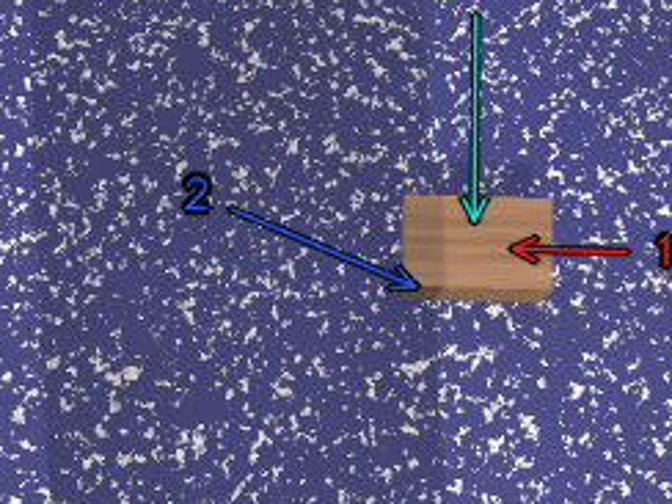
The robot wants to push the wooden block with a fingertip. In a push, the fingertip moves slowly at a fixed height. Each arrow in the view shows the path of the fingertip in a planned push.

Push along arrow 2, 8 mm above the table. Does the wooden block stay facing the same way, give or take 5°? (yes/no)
no
